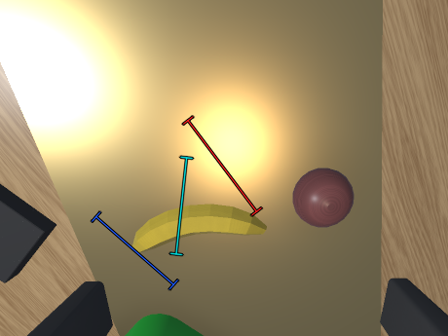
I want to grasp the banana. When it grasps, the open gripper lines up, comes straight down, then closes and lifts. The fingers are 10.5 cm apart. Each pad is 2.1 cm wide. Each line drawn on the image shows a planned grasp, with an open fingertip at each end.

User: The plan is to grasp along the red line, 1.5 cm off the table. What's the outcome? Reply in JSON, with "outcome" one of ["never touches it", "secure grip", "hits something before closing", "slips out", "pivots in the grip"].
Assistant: {"outcome": "hits something before closing"}
